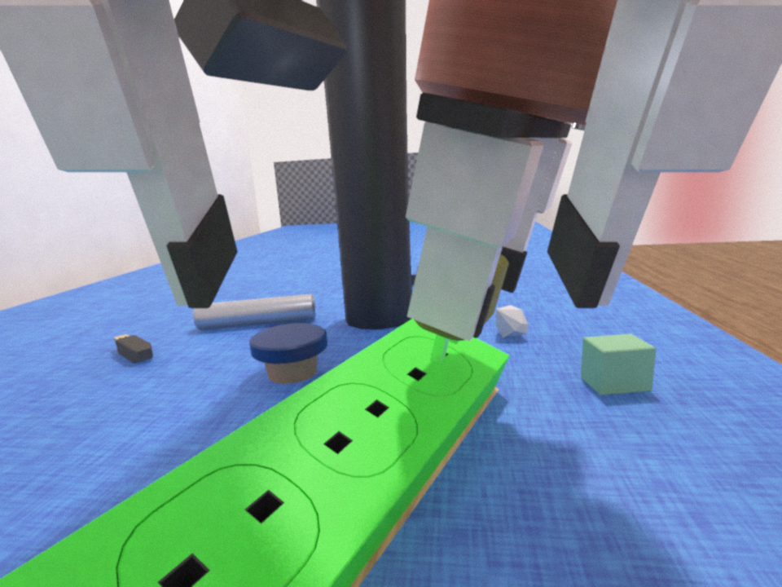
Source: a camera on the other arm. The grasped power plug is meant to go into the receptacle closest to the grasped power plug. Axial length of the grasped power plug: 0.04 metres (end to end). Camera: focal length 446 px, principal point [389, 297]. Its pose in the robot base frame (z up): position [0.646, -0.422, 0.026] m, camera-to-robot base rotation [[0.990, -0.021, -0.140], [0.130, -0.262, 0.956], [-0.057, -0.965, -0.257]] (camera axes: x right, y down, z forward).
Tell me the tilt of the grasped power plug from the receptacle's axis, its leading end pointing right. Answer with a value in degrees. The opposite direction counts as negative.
6

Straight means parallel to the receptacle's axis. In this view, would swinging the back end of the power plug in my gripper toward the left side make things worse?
Yes

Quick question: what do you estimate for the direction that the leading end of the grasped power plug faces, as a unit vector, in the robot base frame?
[-0.25, 0.08, -0.96]

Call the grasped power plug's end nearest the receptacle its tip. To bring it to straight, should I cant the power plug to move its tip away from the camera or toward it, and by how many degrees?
Tip away from the camera, 3°

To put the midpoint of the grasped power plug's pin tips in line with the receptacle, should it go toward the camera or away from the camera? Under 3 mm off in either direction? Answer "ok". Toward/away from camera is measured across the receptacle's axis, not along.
toward

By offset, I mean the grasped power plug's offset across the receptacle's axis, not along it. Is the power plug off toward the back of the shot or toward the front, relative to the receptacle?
Toward the back

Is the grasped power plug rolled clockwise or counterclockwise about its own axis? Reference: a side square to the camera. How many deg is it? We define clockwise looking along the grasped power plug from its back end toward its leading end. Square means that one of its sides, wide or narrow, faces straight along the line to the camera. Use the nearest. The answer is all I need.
clockwise, 14 deg

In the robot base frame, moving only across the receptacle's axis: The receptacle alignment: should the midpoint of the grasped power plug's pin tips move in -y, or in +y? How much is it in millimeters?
-y, 4.2 mm

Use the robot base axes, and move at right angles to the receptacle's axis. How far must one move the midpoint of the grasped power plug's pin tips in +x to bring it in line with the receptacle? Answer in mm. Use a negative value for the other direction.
-5.2

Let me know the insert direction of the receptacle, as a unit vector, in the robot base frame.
[-0.34, 0.14, -0.93]

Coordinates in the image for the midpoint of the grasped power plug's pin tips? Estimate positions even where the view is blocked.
[446, 350]

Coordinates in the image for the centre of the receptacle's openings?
[428, 363]

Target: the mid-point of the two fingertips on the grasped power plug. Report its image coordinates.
[467, 300]

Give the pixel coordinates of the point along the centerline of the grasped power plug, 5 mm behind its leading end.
[449, 339]

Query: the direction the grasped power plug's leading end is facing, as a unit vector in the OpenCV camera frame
[-0.18, 0.91, 0.36]

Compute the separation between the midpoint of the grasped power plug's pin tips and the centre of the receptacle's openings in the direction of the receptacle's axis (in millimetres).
6.2 mm

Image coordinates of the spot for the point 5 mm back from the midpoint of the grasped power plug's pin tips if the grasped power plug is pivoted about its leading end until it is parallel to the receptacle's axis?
[450, 340]

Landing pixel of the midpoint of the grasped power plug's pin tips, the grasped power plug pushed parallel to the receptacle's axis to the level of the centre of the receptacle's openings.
[441, 362]
